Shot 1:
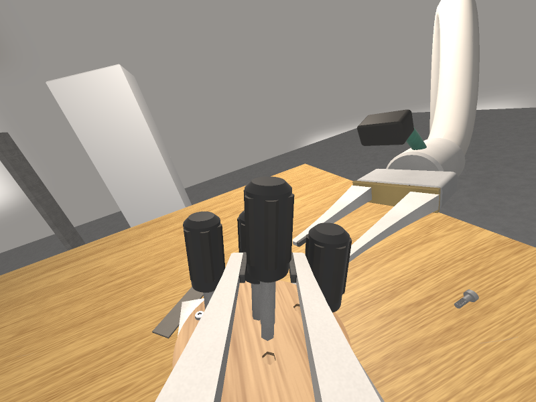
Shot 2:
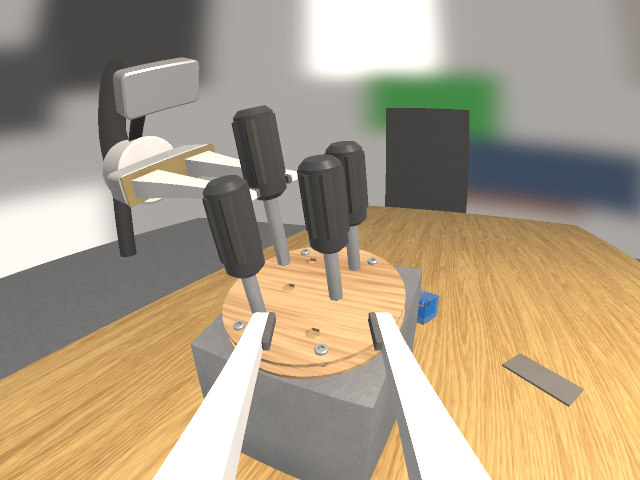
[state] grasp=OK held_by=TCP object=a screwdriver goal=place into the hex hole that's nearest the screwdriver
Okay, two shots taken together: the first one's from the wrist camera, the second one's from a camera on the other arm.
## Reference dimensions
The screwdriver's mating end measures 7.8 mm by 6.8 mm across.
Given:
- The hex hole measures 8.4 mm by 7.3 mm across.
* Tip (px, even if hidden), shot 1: [267, 335]
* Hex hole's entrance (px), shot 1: [268, 358]
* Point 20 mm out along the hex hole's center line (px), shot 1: [268, 332]
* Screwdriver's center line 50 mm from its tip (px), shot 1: [268, 259]
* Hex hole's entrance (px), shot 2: [288, 287]
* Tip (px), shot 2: [284, 263]
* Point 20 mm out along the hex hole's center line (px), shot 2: [282, 259]
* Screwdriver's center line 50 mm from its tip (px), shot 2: [266, 181]
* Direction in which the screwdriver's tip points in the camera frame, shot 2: [0.14, 0.87, 0.47]
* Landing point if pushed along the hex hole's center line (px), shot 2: [289, 286]
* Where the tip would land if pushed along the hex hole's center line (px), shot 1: [267, 357]
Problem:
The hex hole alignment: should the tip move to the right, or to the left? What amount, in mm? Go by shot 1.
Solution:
Right, 0.7 mm
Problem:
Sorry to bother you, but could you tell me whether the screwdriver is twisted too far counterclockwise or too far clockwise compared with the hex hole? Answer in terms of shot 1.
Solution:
Clockwise
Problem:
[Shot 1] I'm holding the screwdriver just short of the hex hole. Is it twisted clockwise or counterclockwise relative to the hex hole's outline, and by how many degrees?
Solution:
Clockwise, 14 degrees.
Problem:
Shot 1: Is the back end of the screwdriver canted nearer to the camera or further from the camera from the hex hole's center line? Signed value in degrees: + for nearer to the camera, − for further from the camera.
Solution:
+1
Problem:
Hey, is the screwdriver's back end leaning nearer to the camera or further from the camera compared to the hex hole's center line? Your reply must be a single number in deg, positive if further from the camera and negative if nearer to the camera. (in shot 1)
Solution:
-1
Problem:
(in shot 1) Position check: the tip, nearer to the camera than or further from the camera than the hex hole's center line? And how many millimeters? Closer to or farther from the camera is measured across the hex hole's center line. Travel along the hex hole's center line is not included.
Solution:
Further, 0.2 mm
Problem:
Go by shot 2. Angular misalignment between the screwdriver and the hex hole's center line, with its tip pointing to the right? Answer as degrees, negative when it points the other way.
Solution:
+1
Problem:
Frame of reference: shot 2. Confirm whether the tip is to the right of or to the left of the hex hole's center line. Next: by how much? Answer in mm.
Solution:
Right, 0.7 mm
